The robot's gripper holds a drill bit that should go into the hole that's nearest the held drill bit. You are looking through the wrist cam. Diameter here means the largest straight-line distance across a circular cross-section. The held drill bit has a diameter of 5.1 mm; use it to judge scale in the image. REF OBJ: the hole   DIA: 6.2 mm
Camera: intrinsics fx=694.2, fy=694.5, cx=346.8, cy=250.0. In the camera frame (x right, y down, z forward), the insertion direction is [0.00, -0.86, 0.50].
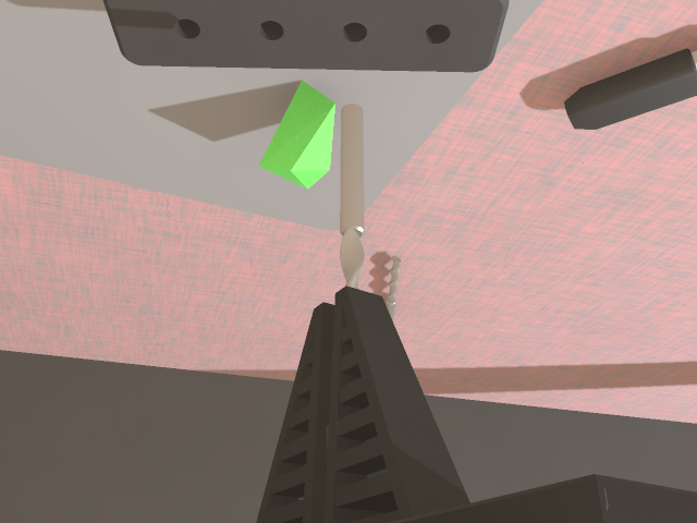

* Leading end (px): [352, 109]
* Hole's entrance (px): [354, 32]
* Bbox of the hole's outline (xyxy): [342, 22, 367, 42]
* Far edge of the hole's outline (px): [354, 42]
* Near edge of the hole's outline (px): [354, 22]
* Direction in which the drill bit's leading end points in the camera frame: [0.00, -0.86, 0.50]
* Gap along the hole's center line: 25 mm
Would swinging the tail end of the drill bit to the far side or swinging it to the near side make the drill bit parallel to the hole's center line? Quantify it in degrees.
0.0 deg
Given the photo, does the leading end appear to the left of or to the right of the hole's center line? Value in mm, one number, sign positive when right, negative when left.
-1
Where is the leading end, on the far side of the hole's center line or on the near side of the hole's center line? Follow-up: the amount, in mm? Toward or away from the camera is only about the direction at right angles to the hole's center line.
0 mm
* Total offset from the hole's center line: 1 mm
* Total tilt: 0.1 deg
